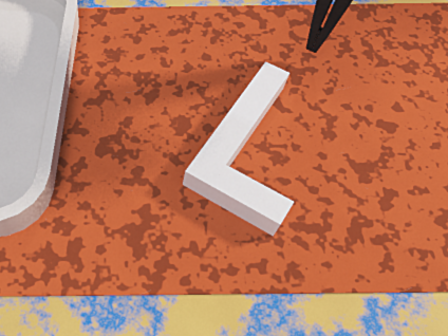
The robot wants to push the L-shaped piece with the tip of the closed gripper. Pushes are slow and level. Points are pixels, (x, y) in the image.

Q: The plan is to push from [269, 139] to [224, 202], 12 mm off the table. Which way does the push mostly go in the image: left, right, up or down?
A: down

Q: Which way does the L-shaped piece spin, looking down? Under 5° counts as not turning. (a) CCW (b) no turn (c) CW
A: c
